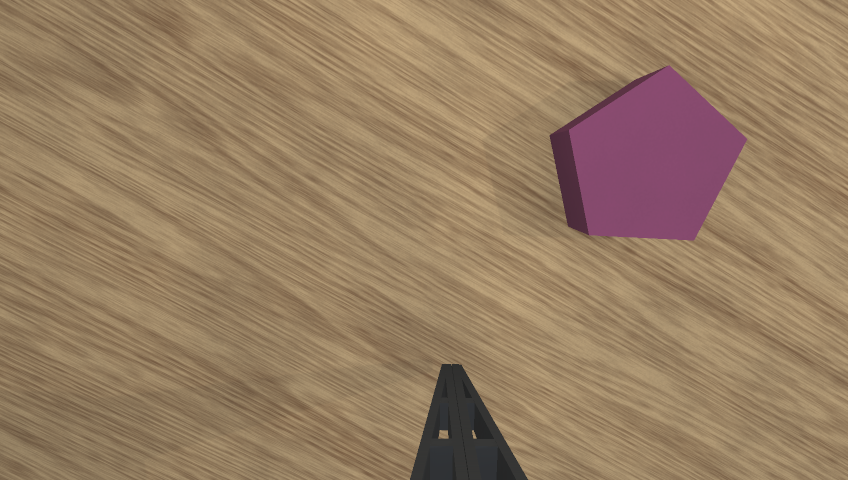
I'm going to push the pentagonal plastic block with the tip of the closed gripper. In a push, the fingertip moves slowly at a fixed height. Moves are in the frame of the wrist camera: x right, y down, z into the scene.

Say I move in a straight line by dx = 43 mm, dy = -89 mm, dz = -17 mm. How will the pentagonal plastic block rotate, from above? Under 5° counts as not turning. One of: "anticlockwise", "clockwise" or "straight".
clockwise

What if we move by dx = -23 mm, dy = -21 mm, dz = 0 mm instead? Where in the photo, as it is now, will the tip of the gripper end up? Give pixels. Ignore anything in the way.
(394, 317)

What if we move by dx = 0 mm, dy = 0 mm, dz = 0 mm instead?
(450, 370)

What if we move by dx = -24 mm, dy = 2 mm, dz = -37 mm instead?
(380, 417)
